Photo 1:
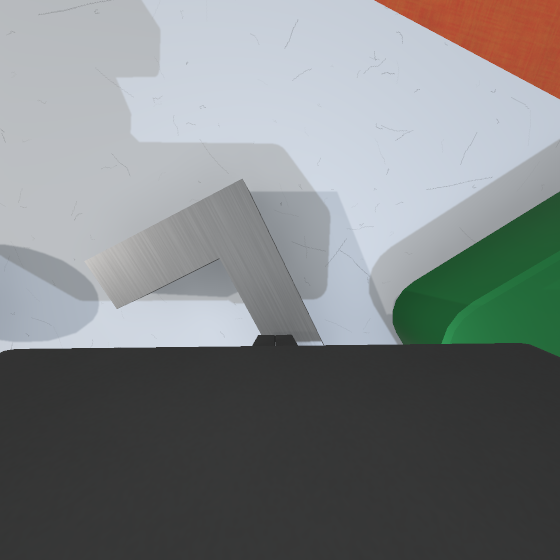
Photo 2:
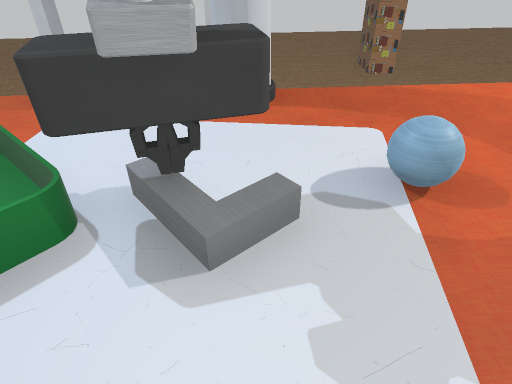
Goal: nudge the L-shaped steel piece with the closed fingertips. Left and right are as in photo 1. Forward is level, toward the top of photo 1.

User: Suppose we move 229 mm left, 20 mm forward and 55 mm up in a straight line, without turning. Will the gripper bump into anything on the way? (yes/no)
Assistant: no
